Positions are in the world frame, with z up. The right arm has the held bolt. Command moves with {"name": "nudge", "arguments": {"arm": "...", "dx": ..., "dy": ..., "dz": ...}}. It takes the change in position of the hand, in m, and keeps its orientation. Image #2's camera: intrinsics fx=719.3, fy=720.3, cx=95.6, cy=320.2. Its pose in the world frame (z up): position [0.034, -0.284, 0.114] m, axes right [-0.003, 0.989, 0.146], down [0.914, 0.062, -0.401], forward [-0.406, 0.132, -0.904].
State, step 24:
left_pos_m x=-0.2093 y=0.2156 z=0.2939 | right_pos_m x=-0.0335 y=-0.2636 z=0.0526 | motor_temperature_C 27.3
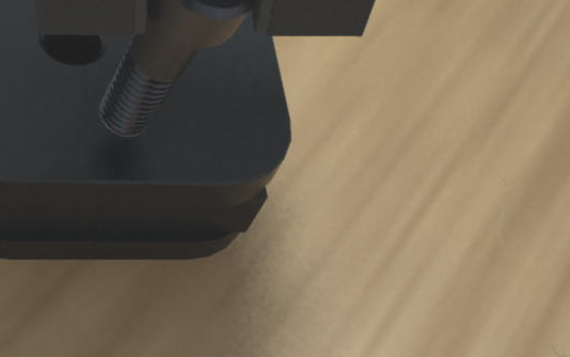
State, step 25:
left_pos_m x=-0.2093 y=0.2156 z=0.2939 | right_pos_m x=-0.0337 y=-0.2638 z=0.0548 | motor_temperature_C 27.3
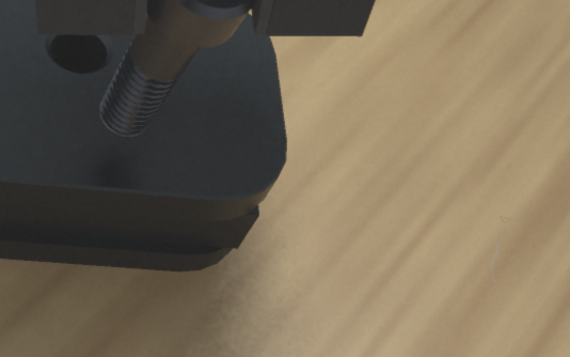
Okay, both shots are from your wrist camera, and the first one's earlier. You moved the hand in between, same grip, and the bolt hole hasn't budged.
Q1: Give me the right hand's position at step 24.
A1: x=-0.0335 y=-0.2636 z=0.0526
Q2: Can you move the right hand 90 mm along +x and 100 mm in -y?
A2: {"name": "nudge", "arguments": {"arm": "right", "dx": 0.0900, "dy": -0.1000, "dz": 0.0000}}
